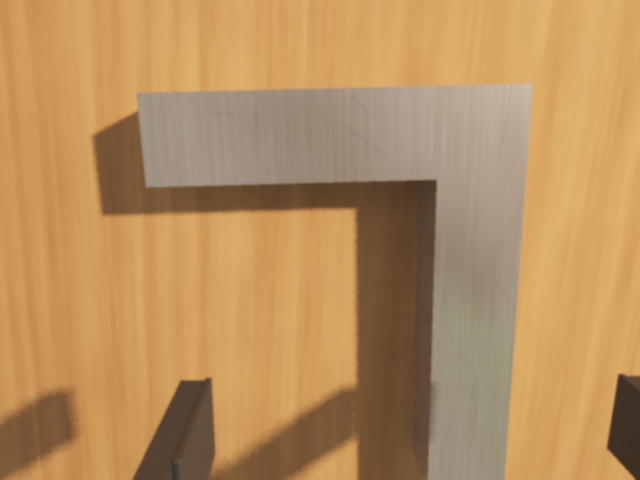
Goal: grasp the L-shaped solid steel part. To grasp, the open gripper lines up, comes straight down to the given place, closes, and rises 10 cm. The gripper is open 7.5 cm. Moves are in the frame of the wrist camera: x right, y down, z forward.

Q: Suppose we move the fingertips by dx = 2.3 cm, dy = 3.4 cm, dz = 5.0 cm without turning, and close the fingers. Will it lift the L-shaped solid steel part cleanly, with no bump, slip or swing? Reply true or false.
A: false

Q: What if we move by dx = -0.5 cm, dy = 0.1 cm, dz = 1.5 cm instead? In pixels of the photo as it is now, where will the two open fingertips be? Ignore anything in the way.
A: (206, 394) and (548, 391)

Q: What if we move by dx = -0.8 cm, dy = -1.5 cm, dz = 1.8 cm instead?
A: (196, 320) and (528, 318)

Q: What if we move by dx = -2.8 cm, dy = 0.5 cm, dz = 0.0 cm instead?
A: (64, 442) and (464, 437)
